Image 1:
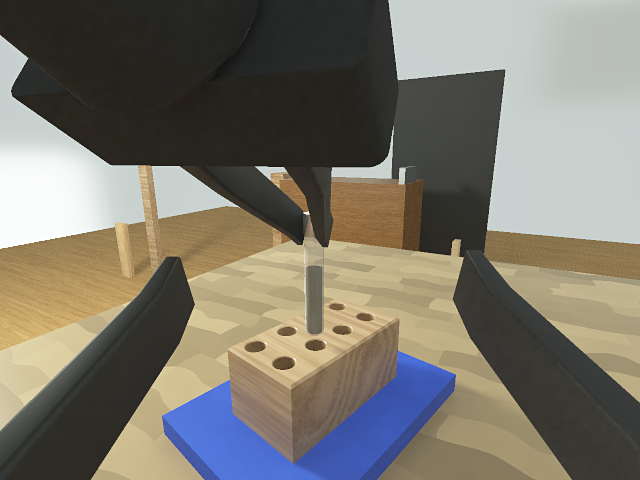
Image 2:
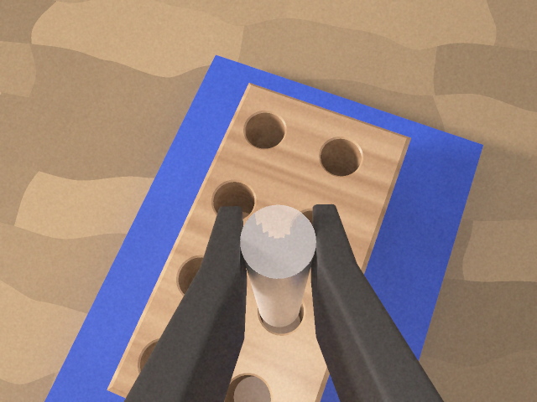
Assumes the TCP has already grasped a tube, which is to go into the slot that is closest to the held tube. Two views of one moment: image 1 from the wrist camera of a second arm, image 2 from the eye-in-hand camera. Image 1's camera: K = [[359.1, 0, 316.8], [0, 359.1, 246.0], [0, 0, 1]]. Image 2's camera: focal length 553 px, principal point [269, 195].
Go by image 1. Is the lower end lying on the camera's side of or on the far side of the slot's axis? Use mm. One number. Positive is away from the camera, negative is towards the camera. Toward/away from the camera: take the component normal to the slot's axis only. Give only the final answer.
0.6

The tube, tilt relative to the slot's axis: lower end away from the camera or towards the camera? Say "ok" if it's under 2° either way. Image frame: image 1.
ok

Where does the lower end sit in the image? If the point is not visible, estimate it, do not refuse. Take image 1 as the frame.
[314, 331]

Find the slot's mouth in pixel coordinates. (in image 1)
[315, 344]

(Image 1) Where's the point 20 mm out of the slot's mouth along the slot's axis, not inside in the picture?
[315, 319]

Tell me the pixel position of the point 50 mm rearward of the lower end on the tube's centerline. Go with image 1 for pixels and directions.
[314, 264]

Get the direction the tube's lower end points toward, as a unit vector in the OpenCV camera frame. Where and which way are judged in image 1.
[0.01, 0.97, 0.26]

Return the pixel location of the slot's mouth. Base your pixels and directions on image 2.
[281, 310]

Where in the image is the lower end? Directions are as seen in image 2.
[279, 306]

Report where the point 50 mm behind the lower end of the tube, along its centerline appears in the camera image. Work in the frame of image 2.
[278, 277]

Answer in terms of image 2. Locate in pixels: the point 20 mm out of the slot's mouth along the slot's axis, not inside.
[281, 302]

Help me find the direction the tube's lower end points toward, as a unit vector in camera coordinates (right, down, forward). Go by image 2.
[0.02, 0.32, 0.95]

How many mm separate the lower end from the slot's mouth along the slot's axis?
9.8 mm

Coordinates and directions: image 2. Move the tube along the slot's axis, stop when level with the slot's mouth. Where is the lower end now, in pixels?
[279, 310]

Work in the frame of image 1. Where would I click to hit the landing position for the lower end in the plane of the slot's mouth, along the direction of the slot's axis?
[314, 344]

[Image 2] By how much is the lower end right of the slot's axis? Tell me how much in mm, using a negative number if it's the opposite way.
-0.8

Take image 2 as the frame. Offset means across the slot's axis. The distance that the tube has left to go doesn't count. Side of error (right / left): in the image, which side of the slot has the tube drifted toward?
Left
